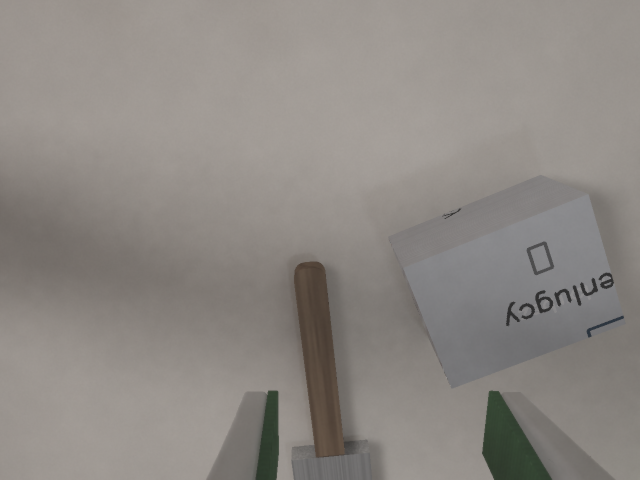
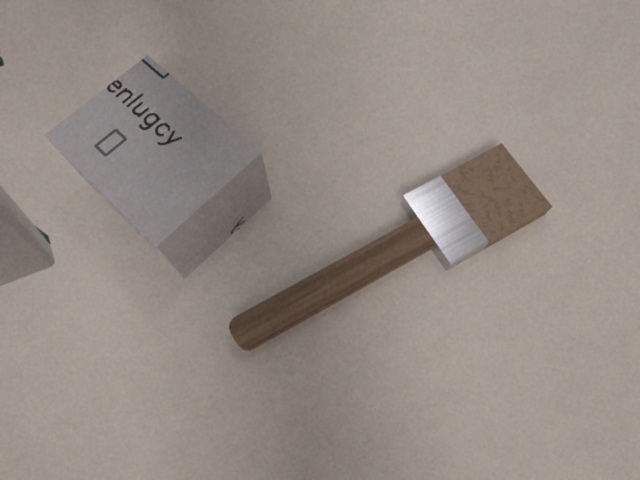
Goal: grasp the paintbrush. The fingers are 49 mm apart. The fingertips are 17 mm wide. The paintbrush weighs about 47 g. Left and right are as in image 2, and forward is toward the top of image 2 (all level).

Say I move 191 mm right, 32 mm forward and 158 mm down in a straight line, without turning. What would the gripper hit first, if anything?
Nothing
